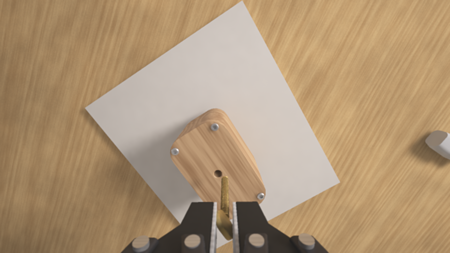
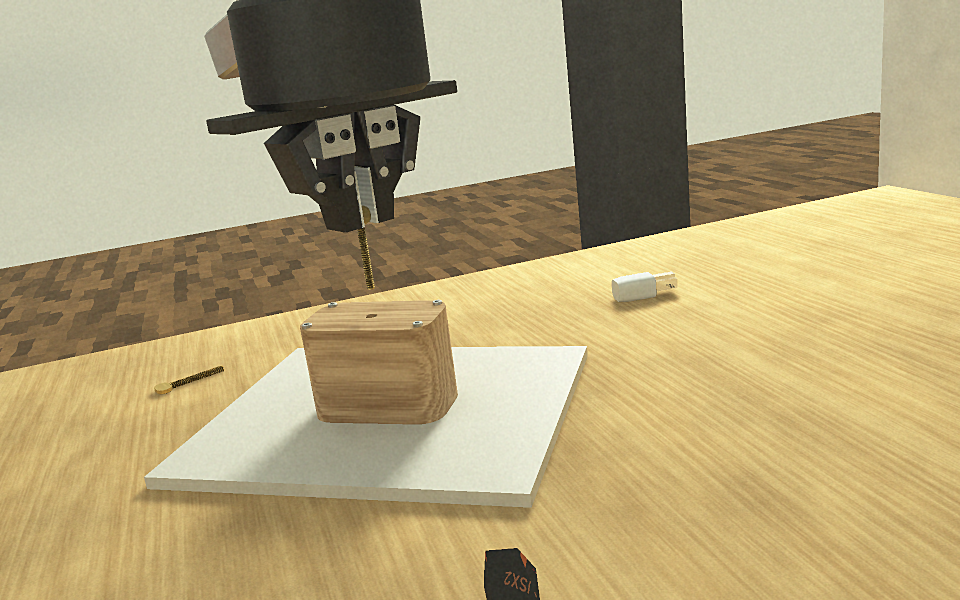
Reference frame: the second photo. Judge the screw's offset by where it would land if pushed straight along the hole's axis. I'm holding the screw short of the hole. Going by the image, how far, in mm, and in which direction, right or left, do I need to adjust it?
1.9 mm, left
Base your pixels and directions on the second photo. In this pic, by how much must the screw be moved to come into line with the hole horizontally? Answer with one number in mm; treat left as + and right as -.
+1.9 mm
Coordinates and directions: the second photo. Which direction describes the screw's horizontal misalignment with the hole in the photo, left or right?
Right
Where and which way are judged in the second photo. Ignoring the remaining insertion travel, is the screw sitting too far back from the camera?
Yes.
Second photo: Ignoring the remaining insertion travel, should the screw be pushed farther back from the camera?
No.
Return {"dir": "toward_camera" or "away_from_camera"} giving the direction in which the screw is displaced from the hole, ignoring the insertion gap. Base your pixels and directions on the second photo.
{"dir": "away_from_camera"}
